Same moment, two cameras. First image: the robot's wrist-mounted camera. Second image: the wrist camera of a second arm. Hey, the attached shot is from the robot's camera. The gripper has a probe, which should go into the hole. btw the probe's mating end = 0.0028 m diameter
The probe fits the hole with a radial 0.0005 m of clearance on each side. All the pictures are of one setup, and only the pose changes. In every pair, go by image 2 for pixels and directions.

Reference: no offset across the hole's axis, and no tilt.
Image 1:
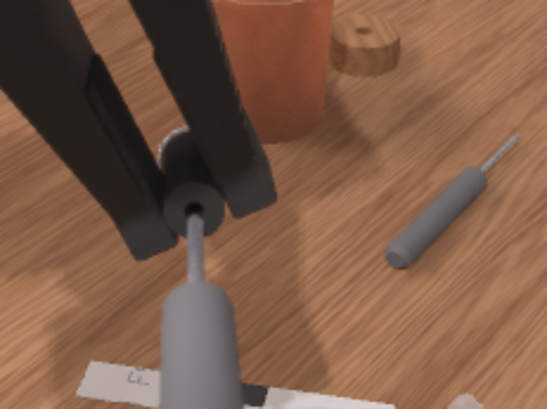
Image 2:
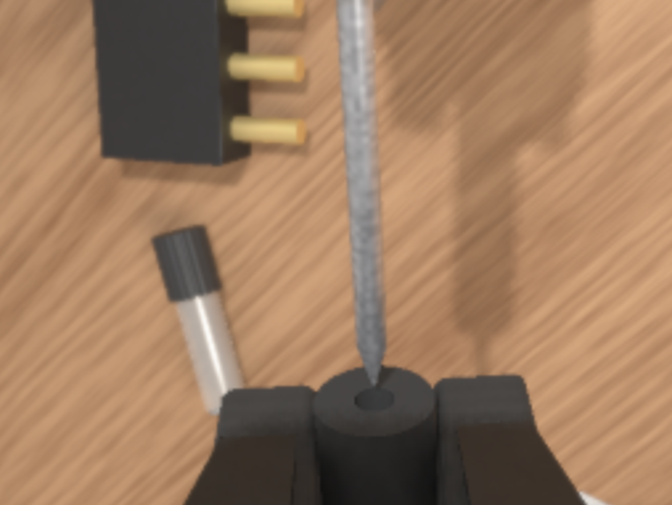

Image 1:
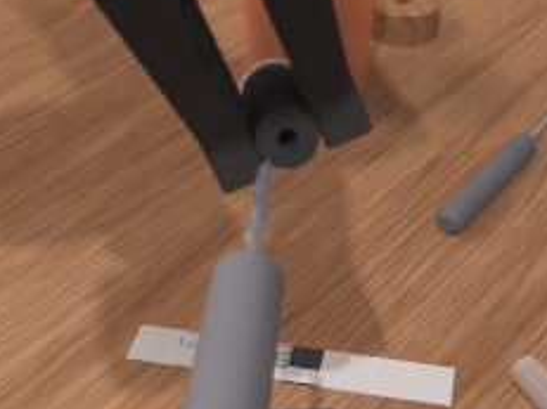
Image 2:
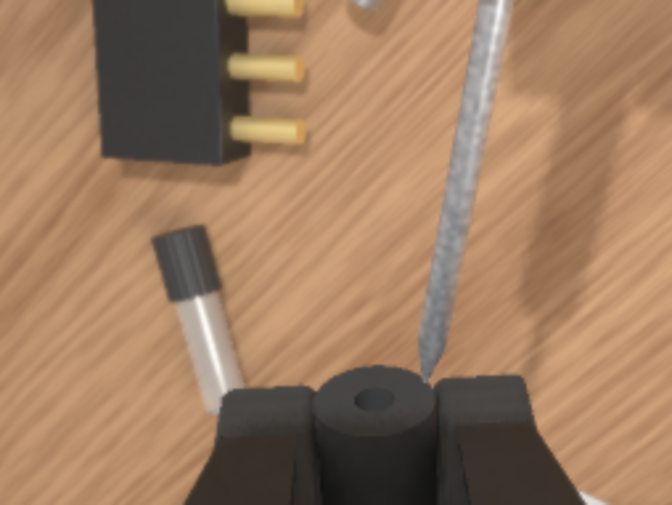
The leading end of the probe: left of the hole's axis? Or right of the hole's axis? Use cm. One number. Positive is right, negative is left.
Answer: 0.5
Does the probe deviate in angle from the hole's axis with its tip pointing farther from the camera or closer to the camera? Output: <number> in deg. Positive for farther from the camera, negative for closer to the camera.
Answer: -3.6
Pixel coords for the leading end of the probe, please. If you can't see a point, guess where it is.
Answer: (424, 381)
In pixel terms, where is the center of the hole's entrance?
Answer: (374, 399)
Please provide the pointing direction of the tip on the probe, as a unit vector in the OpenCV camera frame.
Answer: [-0.18, 0.89, 0.41]

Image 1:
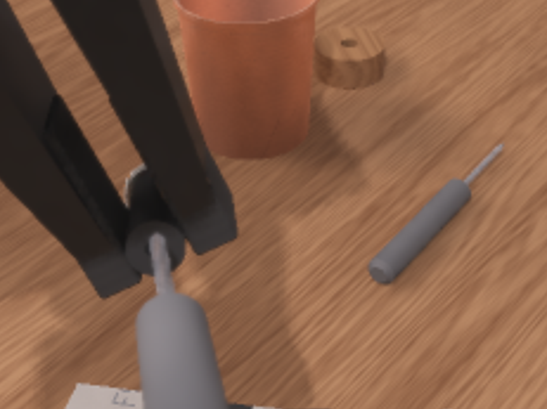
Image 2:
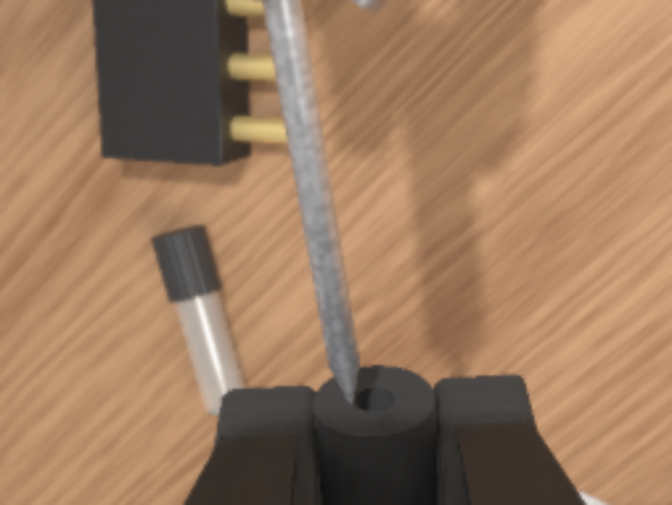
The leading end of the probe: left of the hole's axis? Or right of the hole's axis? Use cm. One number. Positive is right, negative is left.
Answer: -0.2
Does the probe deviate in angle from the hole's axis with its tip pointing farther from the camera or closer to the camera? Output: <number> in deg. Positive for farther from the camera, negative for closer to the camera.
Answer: 0.1
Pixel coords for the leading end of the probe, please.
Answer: (350, 401)
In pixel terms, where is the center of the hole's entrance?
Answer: (374, 399)
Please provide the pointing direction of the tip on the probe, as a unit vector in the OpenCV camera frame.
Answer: [0.09, 0.87, 0.49]

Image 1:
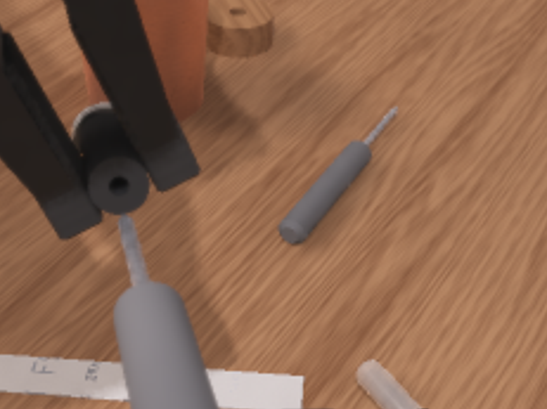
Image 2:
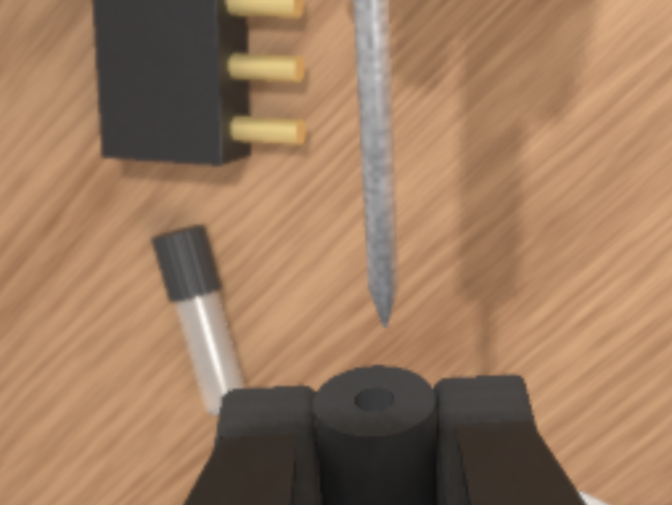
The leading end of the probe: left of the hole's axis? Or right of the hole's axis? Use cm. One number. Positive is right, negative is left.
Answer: 0.1
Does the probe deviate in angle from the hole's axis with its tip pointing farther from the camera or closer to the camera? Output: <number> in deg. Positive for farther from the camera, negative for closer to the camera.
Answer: 0.0
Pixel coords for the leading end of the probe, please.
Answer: (385, 327)
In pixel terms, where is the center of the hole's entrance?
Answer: (374, 399)
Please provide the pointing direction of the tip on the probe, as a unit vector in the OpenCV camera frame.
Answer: [0.00, 0.87, 0.49]

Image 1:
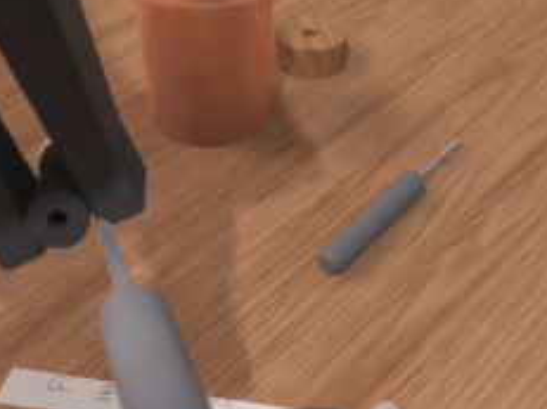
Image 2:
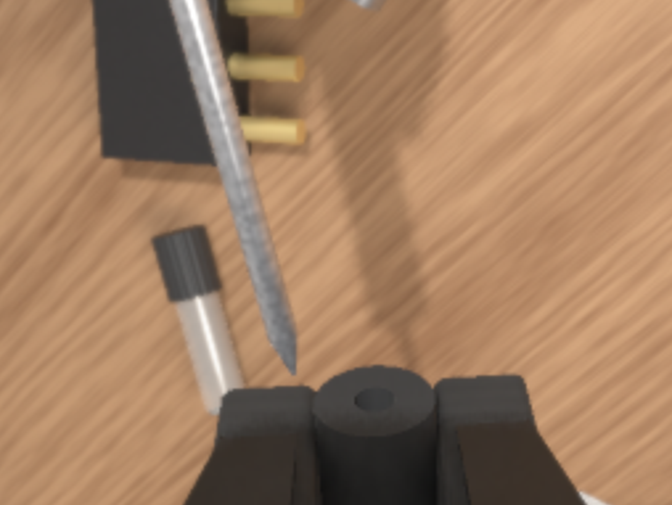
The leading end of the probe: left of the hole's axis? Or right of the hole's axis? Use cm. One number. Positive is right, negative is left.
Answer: -0.7
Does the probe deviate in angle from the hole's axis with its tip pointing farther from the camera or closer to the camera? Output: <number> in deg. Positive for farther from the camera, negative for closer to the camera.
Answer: -5.0
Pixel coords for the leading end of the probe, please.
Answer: (294, 374)
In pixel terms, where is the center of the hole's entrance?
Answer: (374, 399)
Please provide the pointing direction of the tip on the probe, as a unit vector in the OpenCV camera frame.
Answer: [0.18, 0.89, 0.42]
